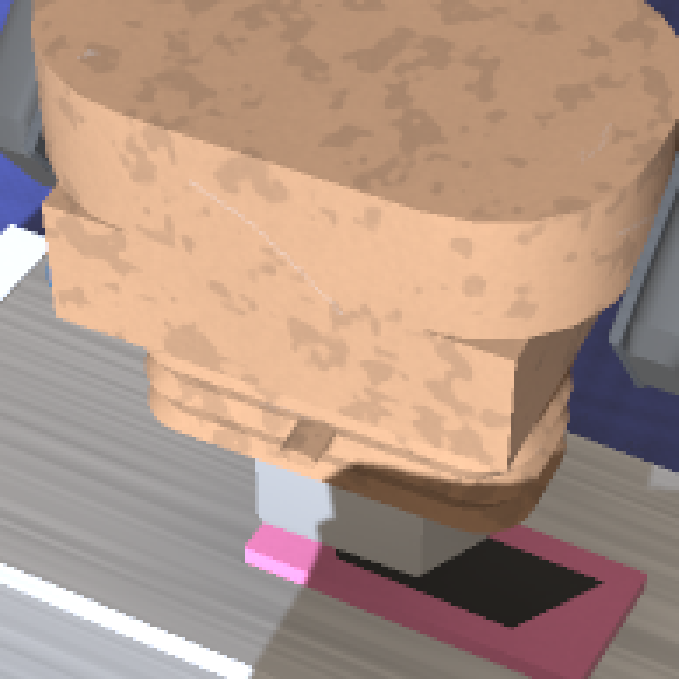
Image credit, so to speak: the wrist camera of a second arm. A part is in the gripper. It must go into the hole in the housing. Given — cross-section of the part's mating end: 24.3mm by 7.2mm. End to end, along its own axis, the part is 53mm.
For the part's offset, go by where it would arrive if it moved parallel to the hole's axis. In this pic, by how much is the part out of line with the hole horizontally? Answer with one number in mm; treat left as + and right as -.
+8.6 mm
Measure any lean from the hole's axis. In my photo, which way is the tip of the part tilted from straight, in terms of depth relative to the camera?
Away from the camera
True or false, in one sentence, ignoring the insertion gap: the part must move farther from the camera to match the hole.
False, it must not move farther from the camera.
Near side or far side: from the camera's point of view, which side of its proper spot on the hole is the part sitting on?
Far side
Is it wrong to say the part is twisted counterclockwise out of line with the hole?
No
